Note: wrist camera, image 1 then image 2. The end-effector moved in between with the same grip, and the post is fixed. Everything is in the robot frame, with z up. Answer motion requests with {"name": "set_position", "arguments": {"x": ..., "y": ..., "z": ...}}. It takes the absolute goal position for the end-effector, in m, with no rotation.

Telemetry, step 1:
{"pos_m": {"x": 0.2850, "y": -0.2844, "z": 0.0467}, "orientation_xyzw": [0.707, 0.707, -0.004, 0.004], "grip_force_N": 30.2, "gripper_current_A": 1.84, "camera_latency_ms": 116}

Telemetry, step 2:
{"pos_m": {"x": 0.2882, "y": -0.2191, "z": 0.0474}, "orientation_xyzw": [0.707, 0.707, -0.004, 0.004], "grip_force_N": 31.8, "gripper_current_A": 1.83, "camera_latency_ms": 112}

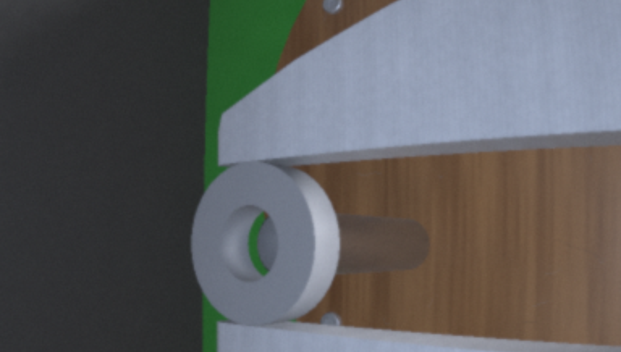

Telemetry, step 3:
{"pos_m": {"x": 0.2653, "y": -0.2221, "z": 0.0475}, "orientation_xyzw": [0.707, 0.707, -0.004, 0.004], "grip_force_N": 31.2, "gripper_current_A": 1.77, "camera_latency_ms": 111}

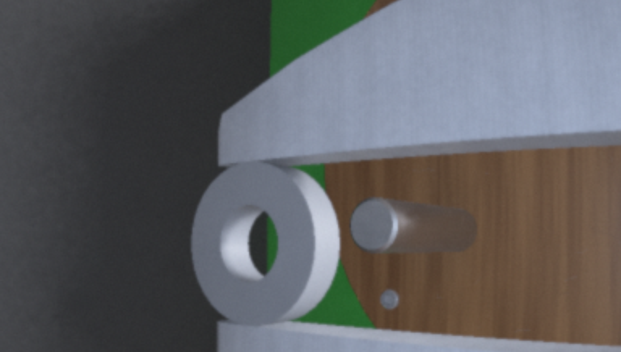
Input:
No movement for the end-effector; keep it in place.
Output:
{"name": "set_position", "arguments": {"x": 0.2653, "y": -0.2221, "z": 0.0475}}
